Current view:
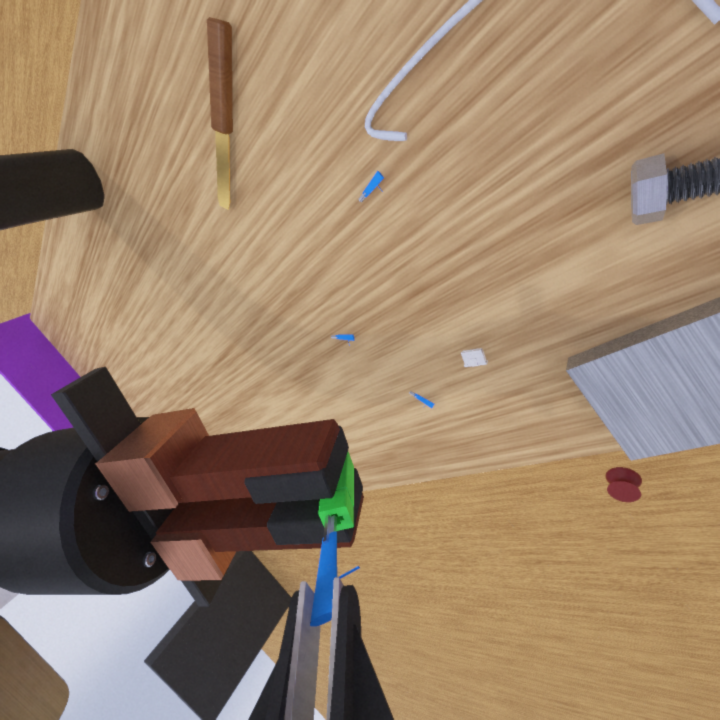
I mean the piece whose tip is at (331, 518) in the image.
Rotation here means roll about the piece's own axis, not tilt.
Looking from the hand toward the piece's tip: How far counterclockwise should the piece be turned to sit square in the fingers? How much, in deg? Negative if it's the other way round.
-25
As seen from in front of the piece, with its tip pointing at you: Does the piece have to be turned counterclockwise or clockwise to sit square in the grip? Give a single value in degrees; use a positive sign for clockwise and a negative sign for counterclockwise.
-25
